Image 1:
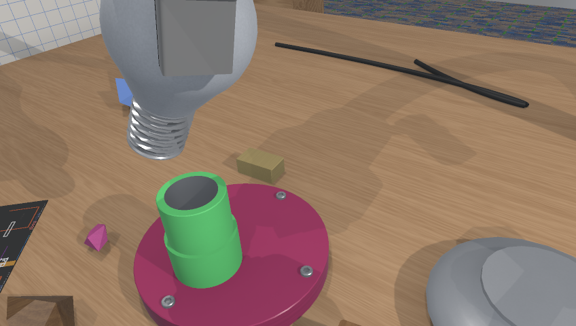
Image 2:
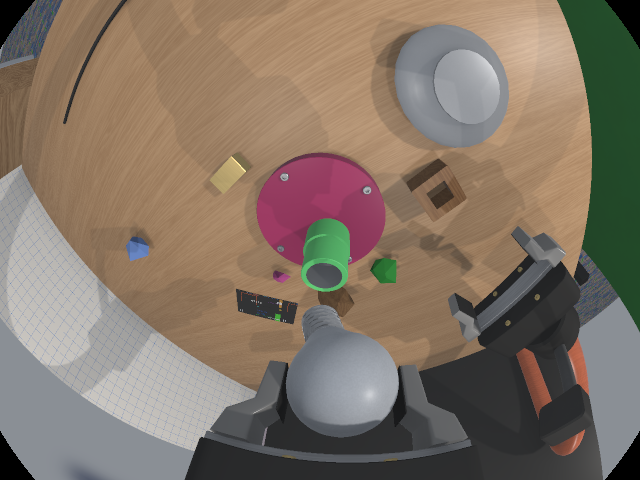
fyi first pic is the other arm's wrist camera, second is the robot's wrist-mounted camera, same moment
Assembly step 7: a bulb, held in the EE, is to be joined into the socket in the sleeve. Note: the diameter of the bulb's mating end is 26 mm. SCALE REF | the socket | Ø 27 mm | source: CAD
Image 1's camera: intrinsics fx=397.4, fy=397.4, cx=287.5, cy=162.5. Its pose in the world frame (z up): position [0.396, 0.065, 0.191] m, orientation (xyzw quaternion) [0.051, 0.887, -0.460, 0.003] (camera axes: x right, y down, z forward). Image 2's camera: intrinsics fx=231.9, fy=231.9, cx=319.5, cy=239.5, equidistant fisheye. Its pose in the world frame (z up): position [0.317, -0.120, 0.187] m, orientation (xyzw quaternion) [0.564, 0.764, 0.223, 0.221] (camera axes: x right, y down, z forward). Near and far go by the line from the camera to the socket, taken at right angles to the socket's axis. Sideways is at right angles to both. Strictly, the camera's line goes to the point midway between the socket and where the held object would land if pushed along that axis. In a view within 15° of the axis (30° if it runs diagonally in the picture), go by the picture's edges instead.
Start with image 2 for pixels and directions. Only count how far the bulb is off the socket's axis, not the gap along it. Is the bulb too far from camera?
Yes
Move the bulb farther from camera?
No
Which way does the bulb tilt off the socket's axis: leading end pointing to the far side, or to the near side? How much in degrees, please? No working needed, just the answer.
far side, 22 deg
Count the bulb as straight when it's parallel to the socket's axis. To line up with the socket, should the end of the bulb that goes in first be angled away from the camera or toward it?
toward
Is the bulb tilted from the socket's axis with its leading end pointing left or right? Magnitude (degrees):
left, 14 deg
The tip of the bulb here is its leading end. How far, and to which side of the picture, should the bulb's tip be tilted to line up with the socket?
14° to the right
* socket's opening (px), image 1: (191, 192)
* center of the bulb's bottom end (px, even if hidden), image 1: (155, 141)
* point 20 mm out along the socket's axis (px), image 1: (183, 159)
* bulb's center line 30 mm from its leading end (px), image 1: (168, 88)
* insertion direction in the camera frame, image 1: [0.05, 0.81, 0.58]
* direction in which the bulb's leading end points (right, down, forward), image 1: [-0.37, 0.68, 0.64]
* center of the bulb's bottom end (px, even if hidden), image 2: (319, 319)
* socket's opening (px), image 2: (324, 276)
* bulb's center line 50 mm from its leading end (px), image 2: (338, 372)
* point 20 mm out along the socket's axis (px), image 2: (322, 296)
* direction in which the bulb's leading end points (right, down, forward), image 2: [-0.19, -0.26, 0.95]
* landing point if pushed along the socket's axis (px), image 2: (323, 285)
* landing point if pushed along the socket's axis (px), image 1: (171, 196)
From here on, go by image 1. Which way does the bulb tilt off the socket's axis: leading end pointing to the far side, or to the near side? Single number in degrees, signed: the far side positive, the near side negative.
+17
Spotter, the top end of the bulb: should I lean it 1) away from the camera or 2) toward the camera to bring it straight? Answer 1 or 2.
1
